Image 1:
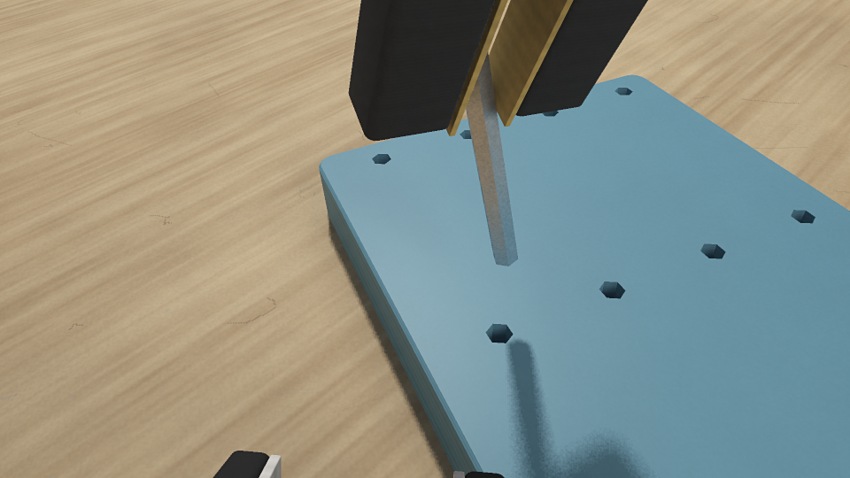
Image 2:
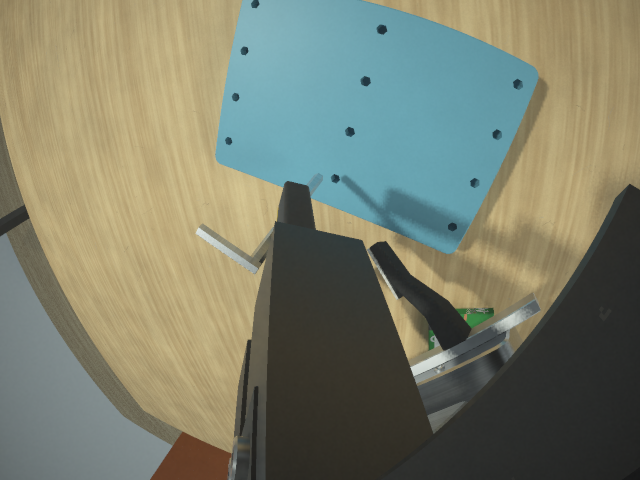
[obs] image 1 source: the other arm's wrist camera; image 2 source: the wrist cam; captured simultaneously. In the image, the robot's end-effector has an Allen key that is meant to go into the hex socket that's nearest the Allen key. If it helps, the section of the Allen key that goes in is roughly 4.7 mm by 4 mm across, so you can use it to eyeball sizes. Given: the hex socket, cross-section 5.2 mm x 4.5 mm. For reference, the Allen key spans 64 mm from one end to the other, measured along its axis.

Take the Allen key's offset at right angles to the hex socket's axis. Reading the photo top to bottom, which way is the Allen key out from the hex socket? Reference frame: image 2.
Toward the top
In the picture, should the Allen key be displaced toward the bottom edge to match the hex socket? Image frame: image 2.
Yes
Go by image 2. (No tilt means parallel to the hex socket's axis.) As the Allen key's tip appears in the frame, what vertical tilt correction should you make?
Tip tilted down
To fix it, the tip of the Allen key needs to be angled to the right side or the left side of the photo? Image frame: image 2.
It needs to be angled to the left side.
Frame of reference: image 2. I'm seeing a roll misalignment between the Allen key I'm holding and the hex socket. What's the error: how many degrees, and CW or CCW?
15.5° CW
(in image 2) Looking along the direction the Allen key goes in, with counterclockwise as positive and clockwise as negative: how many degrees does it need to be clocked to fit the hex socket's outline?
15.5°
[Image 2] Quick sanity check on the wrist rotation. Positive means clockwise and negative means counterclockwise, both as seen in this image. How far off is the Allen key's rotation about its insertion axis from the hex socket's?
15.5°
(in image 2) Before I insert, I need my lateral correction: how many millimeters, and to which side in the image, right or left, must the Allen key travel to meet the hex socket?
4.1 mm, right
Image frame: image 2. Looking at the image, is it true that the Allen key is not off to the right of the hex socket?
Yes
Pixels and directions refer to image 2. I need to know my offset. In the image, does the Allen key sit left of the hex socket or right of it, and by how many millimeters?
Left of it, 4.1 mm
